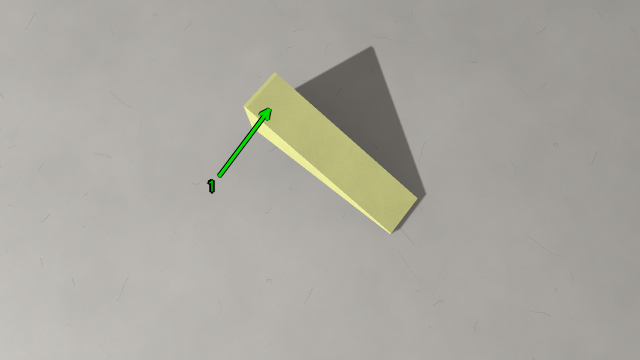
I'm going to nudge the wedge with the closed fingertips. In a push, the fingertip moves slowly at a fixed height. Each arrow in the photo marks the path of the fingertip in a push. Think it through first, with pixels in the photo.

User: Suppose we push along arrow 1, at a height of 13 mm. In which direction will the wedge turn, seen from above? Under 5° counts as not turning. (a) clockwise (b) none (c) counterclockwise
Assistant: Center of mass: [313, 142]
Path: [219, 175] to [268, 110]
Looking along the push, its line passes 31 mm left of the center of mass.
Pushing on the left turns it clockwise.
Answer: a
